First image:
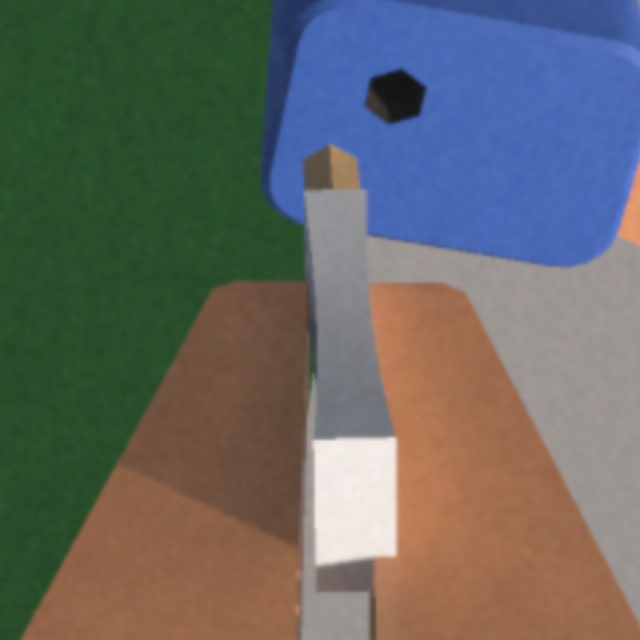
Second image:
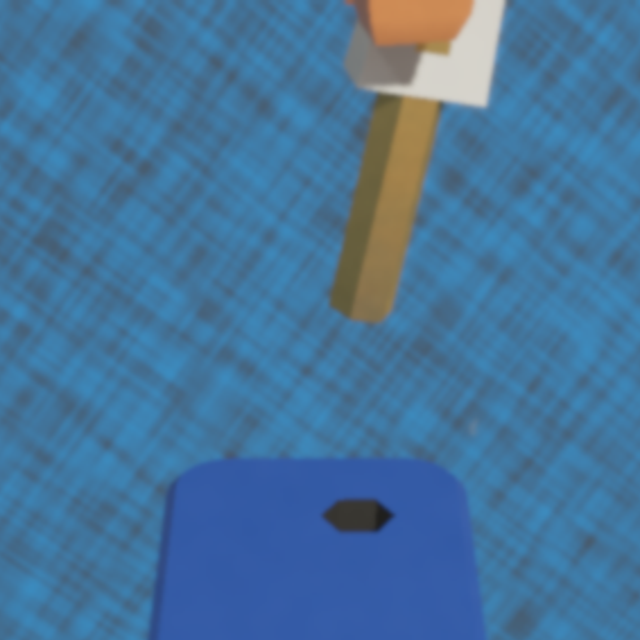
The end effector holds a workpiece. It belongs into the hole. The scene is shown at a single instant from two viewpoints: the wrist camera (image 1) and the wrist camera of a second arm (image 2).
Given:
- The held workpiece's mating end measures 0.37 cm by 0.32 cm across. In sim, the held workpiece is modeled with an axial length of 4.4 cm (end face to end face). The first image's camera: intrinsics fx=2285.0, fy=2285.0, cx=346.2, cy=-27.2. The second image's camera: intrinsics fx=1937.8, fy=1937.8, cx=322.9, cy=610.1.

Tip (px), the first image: (330, 172)
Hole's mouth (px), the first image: (395, 96)
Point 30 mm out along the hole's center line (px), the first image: (404, 375)
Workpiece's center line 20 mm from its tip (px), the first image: (339, 299)
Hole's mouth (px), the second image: (358, 515)
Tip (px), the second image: (359, 309)
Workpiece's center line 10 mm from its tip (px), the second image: (400, 139)
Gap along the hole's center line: 10.8 mm
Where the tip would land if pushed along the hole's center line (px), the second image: (357, 479)
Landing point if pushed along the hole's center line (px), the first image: (331, 84)

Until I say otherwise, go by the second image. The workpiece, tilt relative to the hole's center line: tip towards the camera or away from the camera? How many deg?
1° towards

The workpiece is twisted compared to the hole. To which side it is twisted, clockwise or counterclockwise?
Counterclockwise

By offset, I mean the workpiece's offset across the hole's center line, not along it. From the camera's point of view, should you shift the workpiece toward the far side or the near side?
The near side

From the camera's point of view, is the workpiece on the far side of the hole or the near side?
The far side

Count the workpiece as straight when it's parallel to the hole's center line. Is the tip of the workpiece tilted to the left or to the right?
The tip is tilted to the left.

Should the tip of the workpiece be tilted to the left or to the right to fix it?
The tip should be tilted to the right.

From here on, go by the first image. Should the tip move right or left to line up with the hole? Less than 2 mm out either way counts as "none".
Right

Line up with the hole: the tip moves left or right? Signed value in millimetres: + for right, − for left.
4.1
